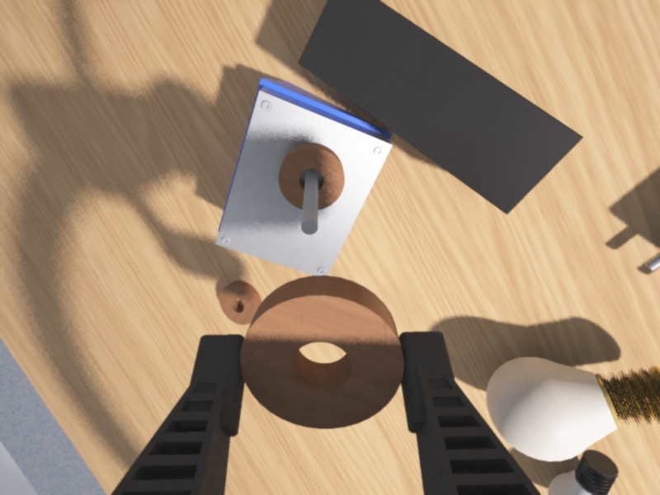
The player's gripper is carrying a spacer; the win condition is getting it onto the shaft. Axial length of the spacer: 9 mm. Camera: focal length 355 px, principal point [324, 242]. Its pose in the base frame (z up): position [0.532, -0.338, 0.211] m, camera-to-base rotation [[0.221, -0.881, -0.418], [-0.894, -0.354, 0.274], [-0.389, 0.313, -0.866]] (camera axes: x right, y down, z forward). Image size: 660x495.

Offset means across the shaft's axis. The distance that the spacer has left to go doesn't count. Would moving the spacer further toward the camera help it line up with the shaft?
No

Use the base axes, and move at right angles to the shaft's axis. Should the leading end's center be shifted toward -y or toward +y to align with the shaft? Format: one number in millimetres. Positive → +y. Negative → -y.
3.8

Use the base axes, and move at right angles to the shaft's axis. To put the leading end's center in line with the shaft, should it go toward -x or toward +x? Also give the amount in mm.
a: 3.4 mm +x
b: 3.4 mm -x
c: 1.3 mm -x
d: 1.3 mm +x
b

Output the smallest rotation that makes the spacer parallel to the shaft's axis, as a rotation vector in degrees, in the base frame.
[6, -8, -3]

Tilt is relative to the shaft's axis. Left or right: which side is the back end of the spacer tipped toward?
Left

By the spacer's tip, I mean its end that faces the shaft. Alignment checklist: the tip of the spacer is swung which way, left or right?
right

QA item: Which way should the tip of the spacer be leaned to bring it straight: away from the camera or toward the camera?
The tip should be leaned 9° toward the camera.

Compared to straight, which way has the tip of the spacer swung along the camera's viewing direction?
Away from the camera

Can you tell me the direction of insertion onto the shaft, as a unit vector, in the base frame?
[0.07, 0.43, -0.90]

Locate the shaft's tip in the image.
[309, 227]

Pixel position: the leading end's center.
[323, 340]

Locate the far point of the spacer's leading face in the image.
[321, 397]

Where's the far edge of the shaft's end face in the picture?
[309, 234]

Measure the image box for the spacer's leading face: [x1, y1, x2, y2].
[251, 274, 397, 398]

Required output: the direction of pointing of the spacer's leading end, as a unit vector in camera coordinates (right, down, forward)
[0.05, -0.35, 0.94]

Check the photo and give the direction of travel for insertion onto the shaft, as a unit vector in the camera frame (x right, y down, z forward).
[-0.02, -0.50, 0.87]

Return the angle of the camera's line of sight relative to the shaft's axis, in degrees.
28°

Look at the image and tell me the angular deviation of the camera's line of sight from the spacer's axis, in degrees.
36°

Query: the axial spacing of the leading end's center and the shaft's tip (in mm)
63.4 mm

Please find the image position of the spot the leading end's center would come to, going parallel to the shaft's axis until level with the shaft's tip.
[321, 221]
